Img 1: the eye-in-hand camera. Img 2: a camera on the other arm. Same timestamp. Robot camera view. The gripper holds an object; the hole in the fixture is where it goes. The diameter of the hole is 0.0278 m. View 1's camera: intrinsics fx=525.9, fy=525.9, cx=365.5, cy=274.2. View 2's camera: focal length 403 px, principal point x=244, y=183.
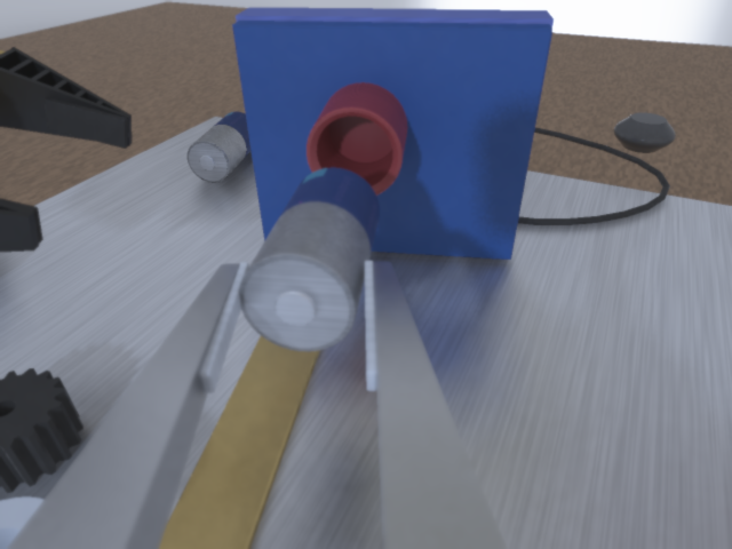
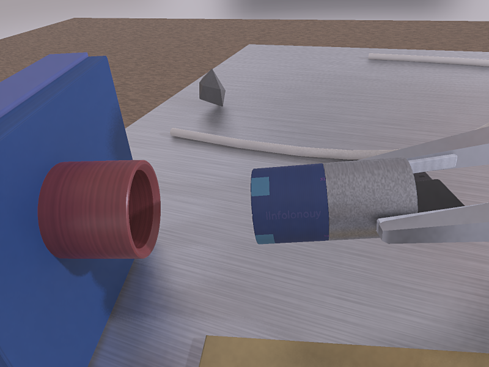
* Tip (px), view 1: x=336, y=208
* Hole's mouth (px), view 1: x=353, y=156
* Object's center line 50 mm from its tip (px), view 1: x=296, y=306
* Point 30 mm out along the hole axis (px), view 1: x=339, y=195
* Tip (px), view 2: x=255, y=206
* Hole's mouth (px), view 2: x=146, y=208
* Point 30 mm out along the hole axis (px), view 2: x=230, y=207
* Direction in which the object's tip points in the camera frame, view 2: [-0.99, 0.07, 0.14]
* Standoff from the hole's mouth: 38.7 mm
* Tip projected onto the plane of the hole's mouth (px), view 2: x=146, y=207
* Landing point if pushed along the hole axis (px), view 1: x=355, y=156

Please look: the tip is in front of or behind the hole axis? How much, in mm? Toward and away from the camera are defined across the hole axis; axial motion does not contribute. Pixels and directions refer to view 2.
Behind, 0.4 mm

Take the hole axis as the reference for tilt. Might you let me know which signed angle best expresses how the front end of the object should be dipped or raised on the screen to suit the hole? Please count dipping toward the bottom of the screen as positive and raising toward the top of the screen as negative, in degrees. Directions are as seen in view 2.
-3.1°

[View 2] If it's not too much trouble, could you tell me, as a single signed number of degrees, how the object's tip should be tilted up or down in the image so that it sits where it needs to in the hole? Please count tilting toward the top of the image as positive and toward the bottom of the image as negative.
+3.1°

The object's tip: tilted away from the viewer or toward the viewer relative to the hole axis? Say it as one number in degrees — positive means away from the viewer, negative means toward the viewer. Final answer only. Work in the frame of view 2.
2.3
